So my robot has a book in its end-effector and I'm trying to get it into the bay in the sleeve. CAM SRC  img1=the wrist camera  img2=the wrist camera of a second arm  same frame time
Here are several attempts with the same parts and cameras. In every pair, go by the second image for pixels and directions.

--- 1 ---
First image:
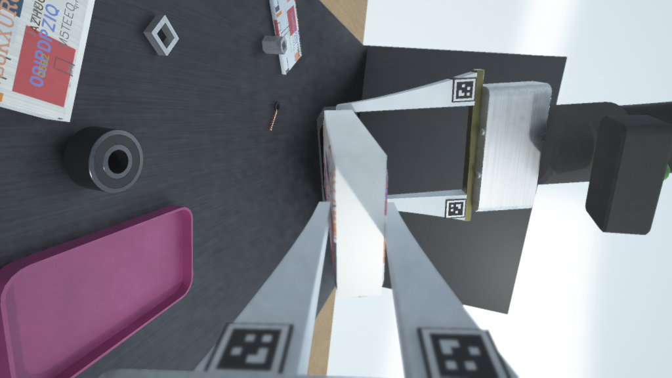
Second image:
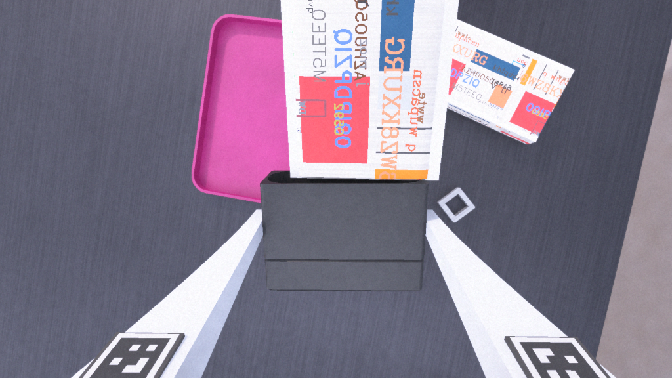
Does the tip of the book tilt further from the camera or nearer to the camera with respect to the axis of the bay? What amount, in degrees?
Further, 7°
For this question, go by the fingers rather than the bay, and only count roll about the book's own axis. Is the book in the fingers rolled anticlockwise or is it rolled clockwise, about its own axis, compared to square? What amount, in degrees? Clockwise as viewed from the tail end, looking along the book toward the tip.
Clockwise, 1°
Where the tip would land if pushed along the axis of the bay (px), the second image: (362, 176)

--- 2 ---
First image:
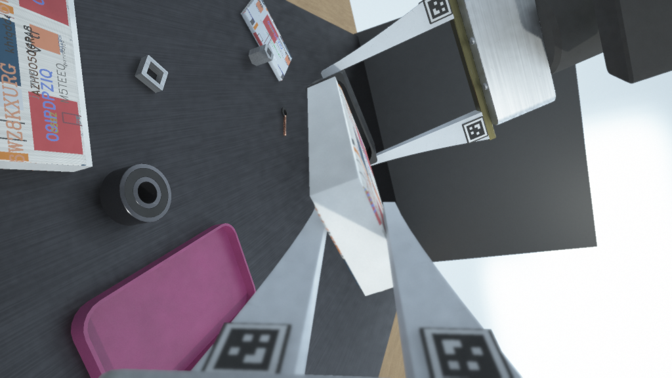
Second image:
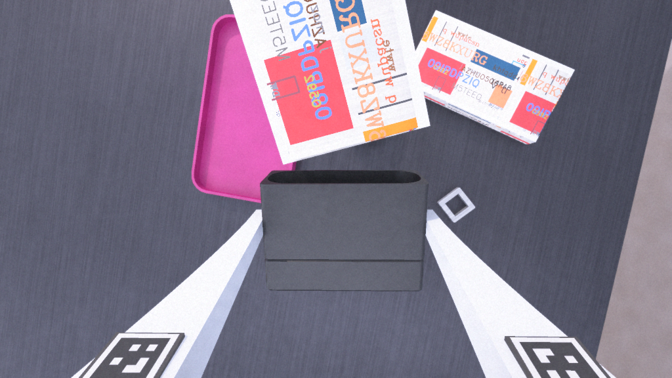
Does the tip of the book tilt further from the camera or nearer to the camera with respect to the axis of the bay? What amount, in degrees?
Further, 2°
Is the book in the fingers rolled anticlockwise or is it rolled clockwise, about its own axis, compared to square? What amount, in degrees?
Anticlockwise, 20°
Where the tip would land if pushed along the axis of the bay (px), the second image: (353, 176)

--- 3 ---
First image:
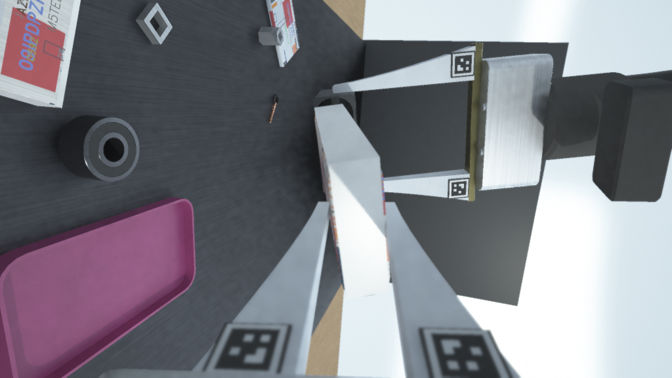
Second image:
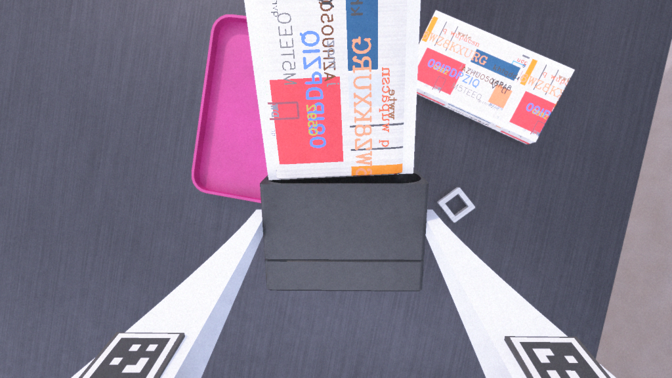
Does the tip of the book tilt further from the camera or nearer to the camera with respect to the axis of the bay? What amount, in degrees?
Further, 9°
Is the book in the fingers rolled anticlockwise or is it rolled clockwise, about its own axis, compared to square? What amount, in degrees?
Anticlockwise, 5°
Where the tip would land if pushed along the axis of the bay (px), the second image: (339, 175)

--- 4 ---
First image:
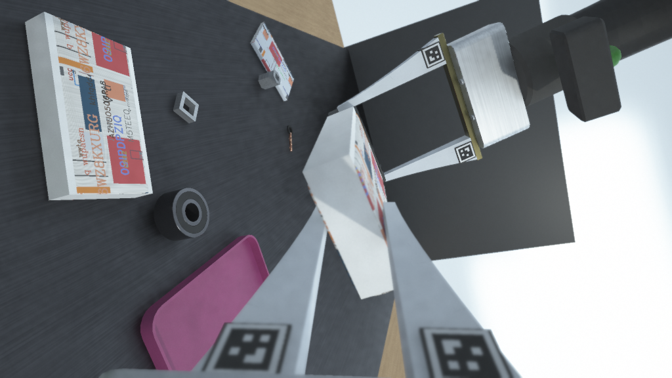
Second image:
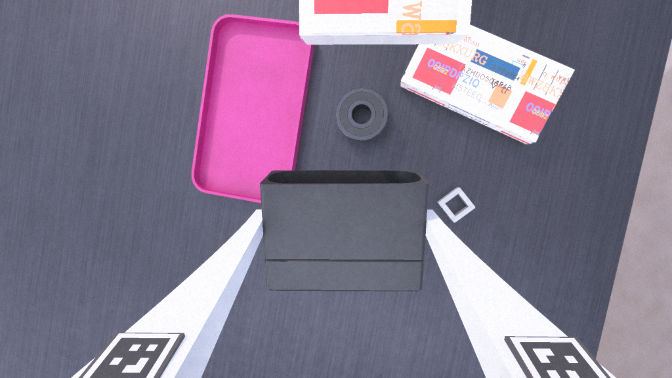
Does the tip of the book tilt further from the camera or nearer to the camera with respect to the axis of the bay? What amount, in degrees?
Nearer, 2°
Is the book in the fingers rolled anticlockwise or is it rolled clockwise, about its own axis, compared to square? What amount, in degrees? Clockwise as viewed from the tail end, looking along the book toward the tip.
Anticlockwise, 21°
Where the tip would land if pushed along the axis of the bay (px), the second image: (377, 178)

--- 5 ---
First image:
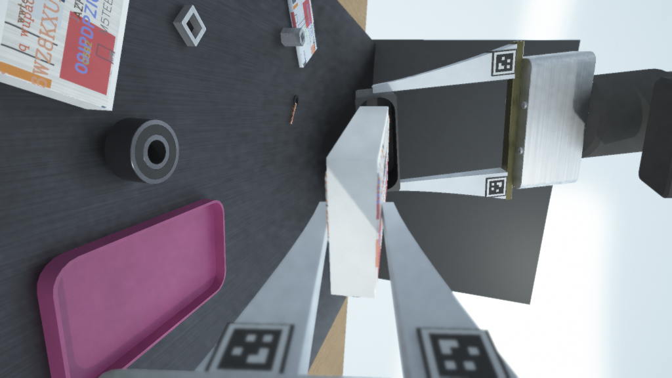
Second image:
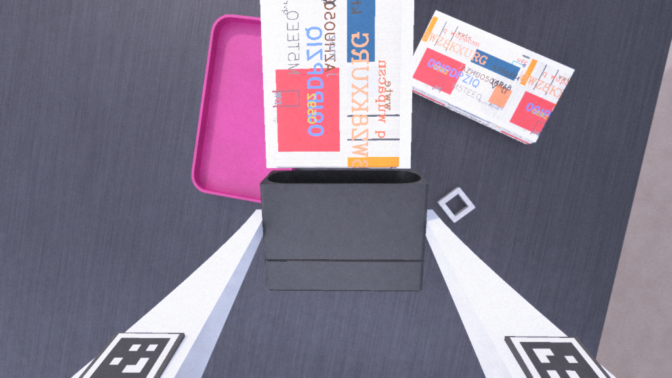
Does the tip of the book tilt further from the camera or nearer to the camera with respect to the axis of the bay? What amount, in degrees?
Nearer, 6°
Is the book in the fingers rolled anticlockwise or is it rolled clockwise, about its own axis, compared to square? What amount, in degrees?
0°
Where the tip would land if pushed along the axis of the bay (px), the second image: (338, 174)

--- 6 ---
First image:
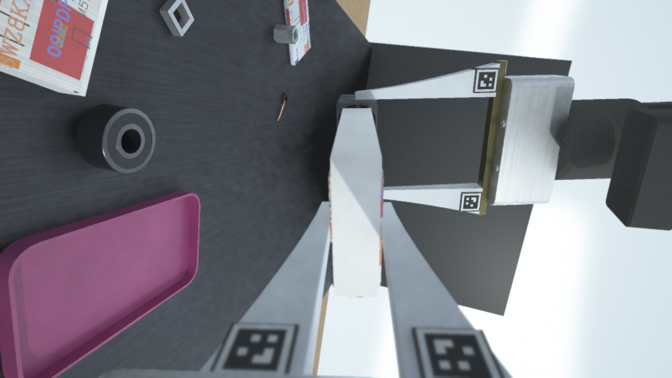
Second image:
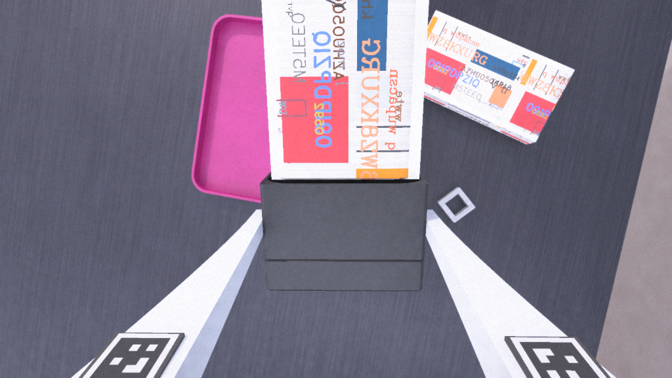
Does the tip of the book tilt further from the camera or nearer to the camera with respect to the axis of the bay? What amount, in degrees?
0°
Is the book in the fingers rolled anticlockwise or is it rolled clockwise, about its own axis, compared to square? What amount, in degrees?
0°
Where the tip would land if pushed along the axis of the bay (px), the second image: (343, 176)
